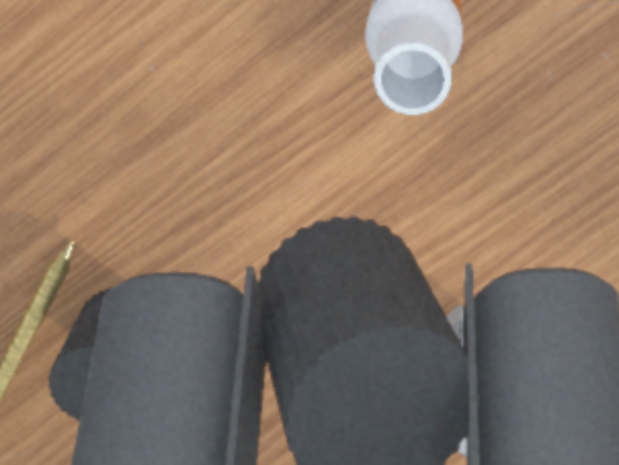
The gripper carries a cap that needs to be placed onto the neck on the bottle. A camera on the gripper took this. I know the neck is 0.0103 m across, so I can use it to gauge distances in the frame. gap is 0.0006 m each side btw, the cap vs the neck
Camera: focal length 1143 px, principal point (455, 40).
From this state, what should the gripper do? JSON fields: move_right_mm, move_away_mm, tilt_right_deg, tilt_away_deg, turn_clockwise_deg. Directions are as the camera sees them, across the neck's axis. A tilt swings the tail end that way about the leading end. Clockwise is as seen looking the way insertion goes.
{"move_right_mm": 6.4, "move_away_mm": -6.4, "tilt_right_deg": -15, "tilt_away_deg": 2, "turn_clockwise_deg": 0}

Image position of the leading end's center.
(337, 291)

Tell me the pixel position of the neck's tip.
(412, 79)

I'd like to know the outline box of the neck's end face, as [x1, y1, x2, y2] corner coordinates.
[374, 43, 451, 115]

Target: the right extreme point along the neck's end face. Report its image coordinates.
(451, 82)

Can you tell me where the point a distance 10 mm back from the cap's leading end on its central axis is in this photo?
(359, 347)

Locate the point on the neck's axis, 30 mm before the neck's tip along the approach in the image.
(409, 180)

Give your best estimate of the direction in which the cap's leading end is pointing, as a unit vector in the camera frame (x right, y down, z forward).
[-0.29, -0.30, 0.91]

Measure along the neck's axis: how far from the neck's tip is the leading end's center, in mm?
43.0 mm

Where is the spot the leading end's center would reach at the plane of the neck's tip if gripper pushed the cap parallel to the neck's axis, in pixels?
(361, 119)

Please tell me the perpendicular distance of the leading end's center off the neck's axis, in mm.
9.0
